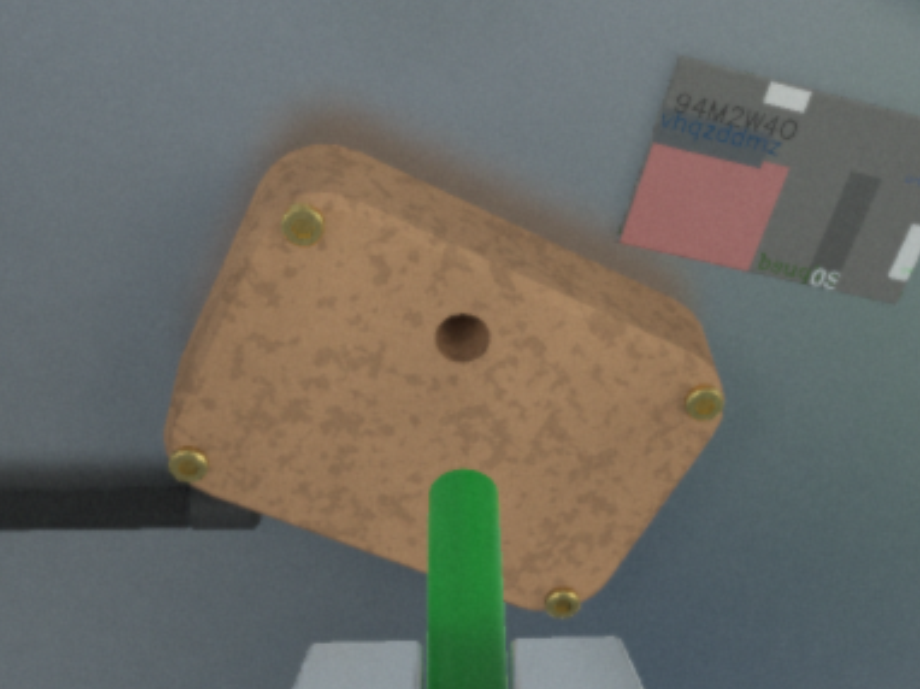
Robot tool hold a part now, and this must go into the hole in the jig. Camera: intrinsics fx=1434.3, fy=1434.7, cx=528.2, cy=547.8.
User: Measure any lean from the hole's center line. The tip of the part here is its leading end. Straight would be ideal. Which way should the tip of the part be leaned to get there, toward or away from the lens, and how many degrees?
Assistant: Away from the lens, 3°
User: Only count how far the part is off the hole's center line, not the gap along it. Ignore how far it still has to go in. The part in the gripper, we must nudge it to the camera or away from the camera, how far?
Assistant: Away from the camera, 19.4 mm.
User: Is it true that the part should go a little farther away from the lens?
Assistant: Yes
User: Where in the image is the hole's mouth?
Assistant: (462, 338)
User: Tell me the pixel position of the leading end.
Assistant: (463, 492)
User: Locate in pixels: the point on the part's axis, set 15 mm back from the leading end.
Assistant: (465, 596)
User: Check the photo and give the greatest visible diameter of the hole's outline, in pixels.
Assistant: 56 px
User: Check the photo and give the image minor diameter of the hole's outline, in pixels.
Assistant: 49 px
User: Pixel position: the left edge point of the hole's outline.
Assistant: (434, 340)
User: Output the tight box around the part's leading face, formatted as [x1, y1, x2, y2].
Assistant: [434, 470, 492, 514]
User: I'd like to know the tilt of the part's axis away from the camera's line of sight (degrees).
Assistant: 39 degrees
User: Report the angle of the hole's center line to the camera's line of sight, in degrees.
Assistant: 30 degrees
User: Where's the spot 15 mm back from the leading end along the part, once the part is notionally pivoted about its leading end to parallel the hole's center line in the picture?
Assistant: (469, 590)
